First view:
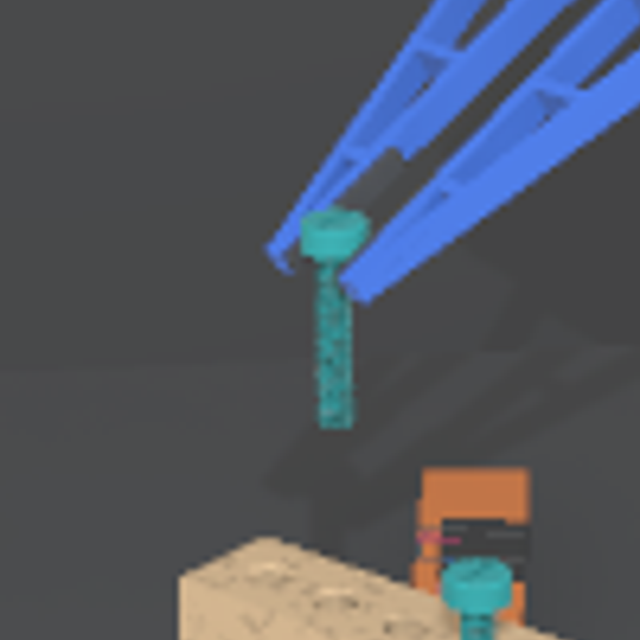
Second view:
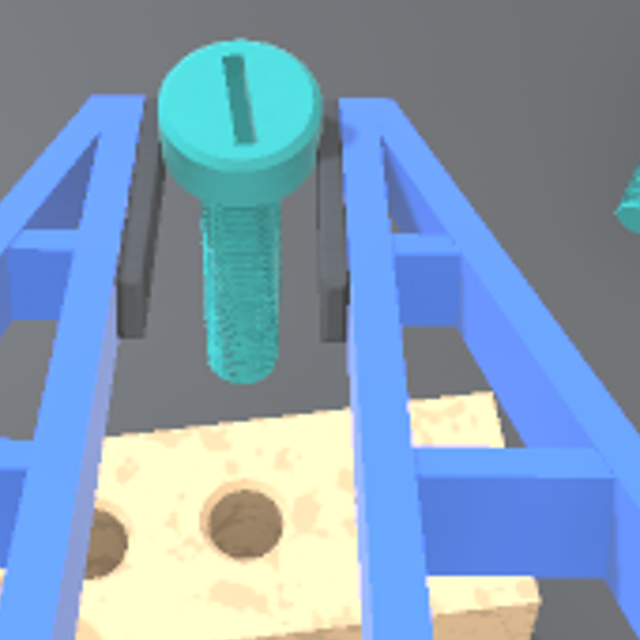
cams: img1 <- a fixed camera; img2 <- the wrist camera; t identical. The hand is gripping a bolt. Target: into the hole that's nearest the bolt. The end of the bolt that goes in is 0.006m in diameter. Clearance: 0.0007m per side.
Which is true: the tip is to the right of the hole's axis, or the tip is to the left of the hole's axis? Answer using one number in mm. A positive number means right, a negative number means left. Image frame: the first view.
0

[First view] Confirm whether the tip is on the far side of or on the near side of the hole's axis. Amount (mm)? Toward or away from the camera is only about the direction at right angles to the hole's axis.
0 mm
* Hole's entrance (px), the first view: (336, 599)
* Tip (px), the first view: (336, 421)
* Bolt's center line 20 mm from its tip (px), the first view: (335, 308)
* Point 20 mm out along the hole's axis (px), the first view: (335, 490)
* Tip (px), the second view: (243, 354)
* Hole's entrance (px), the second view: (245, 521)
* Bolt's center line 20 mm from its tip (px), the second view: (241, 222)
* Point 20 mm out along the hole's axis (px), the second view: (244, 422)
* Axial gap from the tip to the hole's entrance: 32 mm
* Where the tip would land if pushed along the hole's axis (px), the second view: (245, 523)
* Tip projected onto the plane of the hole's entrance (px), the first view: (337, 599)
